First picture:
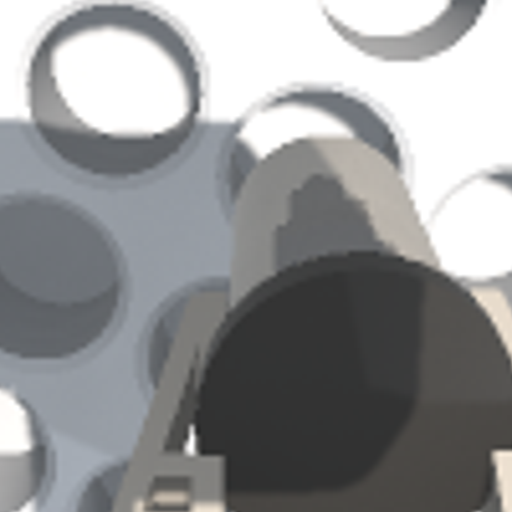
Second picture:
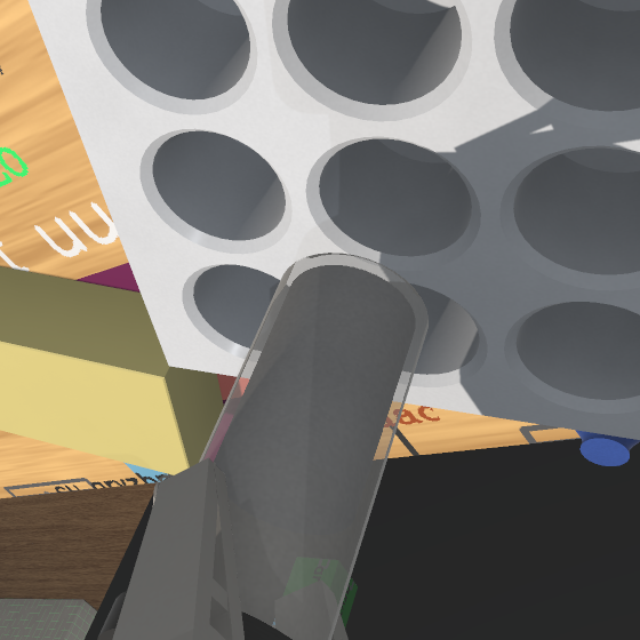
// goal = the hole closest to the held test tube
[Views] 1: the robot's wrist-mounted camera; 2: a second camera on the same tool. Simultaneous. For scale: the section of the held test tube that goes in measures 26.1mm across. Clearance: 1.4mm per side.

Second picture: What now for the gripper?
It's lined up and straight, so slide it straight in.
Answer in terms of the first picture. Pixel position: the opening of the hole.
(316, 177)
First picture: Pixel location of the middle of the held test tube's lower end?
(323, 220)
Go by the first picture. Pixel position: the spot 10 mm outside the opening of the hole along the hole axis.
(319, 193)
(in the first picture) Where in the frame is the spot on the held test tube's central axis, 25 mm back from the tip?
(333, 274)
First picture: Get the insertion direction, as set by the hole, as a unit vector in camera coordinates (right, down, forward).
[0.00, -0.12, 0.99]
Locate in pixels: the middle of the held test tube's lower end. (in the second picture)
(353, 304)
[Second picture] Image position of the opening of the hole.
(390, 207)
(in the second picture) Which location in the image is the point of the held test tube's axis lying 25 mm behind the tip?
(309, 419)
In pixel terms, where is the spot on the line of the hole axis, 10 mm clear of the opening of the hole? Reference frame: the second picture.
(376, 244)
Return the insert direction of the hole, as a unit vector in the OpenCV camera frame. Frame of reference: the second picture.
[0.37, -0.71, 0.60]
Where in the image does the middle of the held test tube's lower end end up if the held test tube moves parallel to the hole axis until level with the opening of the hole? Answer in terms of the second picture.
(390, 207)
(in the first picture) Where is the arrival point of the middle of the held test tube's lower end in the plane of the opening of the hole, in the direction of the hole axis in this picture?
(316, 177)
